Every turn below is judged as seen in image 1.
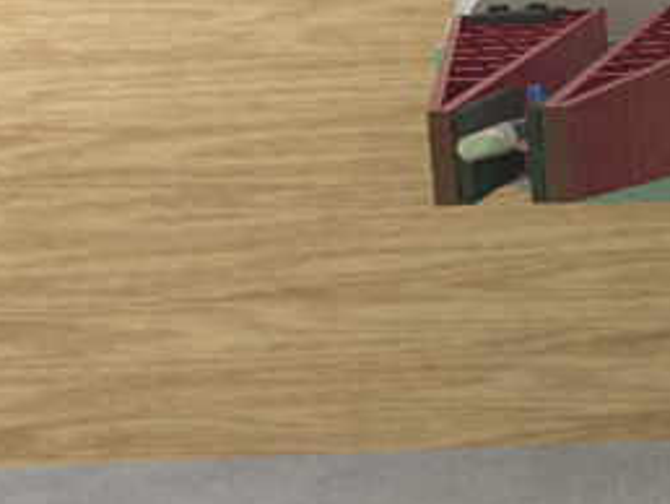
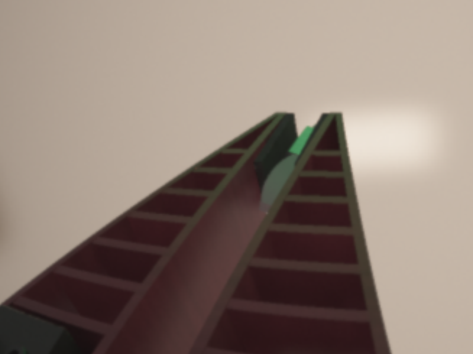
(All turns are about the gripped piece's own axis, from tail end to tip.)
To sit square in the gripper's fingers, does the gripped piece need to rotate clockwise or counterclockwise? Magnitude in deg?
Clockwise, 19 deg
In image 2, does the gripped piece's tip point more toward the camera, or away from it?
Away
